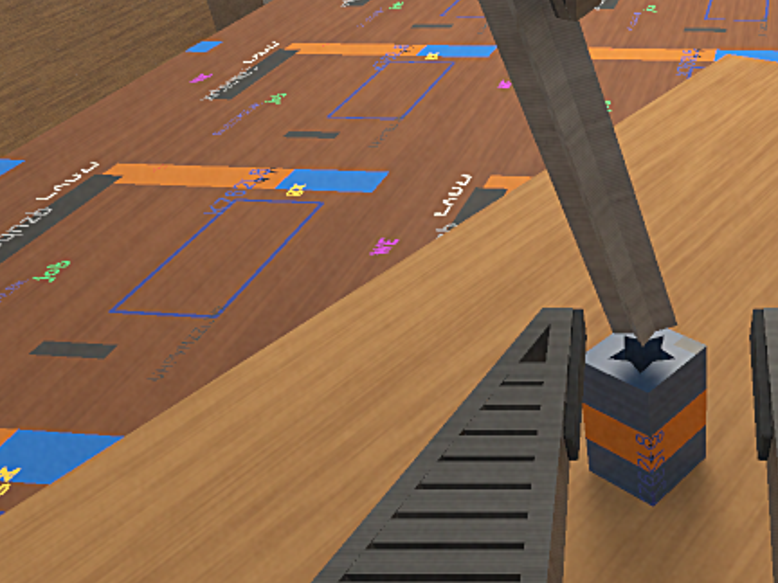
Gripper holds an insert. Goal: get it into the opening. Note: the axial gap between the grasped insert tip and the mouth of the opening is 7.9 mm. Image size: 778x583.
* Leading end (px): (646, 323)
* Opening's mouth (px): (642, 352)
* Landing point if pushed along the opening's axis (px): (647, 350)
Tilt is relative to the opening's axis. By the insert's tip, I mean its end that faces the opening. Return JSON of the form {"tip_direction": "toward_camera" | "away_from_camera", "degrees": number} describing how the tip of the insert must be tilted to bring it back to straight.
{"tip_direction": "toward_camera", "degrees": 8}
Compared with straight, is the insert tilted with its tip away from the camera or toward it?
It's tilted with its tip away from the camera.
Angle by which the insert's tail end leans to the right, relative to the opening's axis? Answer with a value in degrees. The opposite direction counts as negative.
-13
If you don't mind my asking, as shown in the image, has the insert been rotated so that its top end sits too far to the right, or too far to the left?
Its top end sits 13° too far to the left.
